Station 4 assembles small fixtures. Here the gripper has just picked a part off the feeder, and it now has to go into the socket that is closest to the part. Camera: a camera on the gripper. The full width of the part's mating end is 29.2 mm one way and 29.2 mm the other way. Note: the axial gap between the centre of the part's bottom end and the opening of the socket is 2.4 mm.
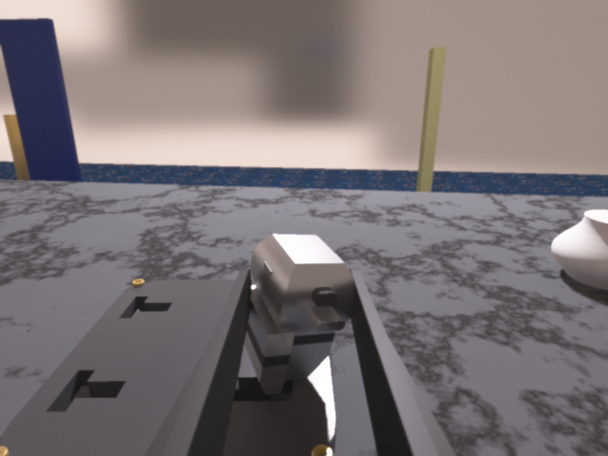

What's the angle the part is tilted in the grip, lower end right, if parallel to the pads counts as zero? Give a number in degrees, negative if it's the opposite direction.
-10
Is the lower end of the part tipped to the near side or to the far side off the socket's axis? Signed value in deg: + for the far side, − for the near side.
1
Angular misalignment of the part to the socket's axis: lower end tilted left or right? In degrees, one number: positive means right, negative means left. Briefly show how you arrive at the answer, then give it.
Lower end at [281, 373]
50 mm back along its center line: [306, 250]
If it were straight, that would be at [279, 248]
The difference has a component of 27.1 px right
At about 3.03 px/mm, that's 27.1 / 3.03 = 8.9 mm
Its back end leans asin(8.9 / 50) = 10° that way, so its lower end points left
Answer: -10
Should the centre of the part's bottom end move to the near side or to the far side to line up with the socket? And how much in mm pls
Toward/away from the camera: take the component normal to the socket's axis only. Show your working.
Lower end at [281, 373], socket at [251, 388]
Gap along the axis ≈ 2.4 mm
Pushed straight in, it lands at [281, 378]
Its miss has a component of 7.5 px to the far side
Scale that way ≈ 1.92 px/mm
Offset = 7.5 / 1.92 = 3.9 mm
Answer: 3.9 mm to the near side
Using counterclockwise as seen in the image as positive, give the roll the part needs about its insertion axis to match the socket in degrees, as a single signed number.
-22
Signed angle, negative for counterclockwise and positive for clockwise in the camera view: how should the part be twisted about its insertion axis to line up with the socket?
22°
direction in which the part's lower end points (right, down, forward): [-0.18, 0.93, 0.32]
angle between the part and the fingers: 90°
